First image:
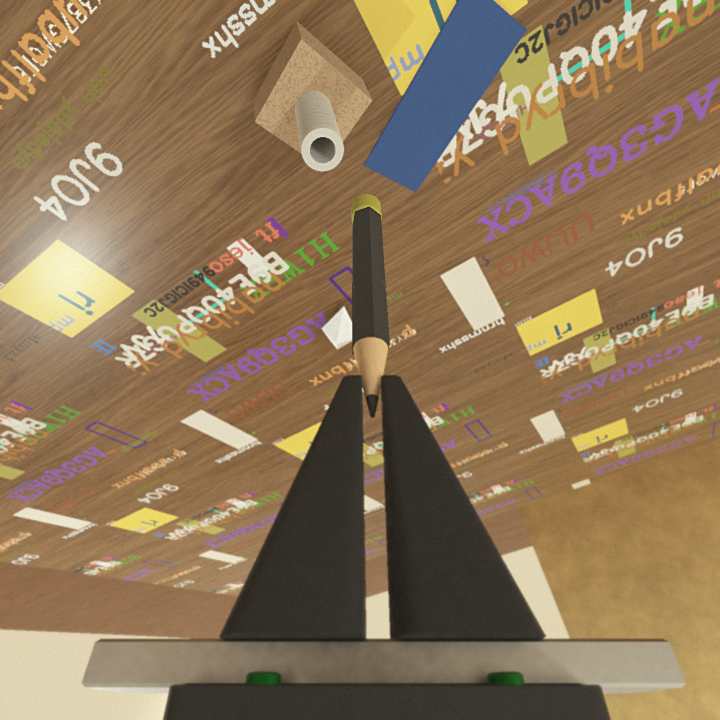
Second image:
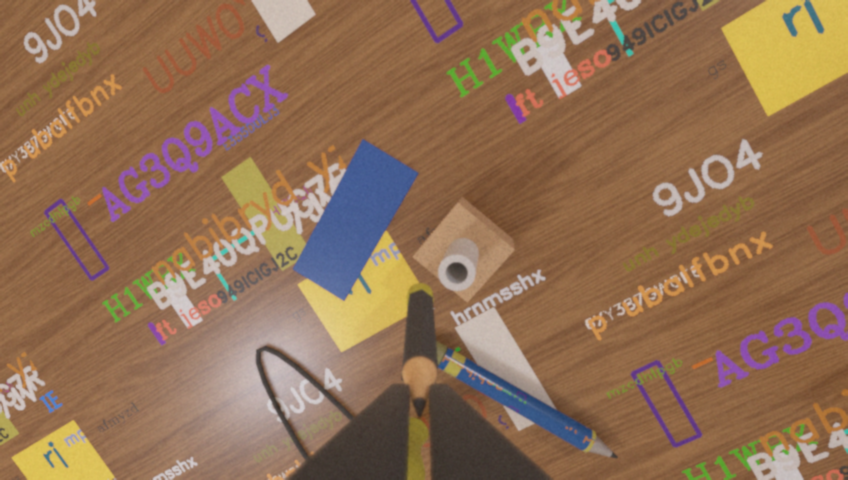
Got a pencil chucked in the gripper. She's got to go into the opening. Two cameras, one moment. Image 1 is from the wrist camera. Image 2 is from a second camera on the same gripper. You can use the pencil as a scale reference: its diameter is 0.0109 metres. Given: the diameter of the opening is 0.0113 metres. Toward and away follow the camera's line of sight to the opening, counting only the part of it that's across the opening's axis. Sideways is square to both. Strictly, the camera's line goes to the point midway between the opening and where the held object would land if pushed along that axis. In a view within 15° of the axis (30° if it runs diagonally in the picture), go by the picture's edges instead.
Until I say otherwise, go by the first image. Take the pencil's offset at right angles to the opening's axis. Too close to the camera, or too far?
Too far.
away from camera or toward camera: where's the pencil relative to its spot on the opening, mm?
away from camera, 4.5 mm
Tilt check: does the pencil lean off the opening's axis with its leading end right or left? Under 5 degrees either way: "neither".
right
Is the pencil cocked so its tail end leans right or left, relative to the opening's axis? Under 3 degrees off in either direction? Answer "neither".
left
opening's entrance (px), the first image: (322, 150)
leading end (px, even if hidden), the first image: (366, 206)
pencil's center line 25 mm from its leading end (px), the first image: (367, 245)
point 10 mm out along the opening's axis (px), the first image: (325, 160)
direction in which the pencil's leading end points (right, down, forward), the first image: [0.00, -0.76, 0.65]
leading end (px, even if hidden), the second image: (419, 294)
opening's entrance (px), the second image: (456, 272)
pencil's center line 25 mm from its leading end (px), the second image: (419, 315)
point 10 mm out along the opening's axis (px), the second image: (455, 278)
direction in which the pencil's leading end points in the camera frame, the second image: [-0.01, -0.19, 0.98]
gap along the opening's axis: 44.9 mm
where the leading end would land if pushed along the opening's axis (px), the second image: (433, 268)
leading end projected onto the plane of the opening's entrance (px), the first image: (349, 152)
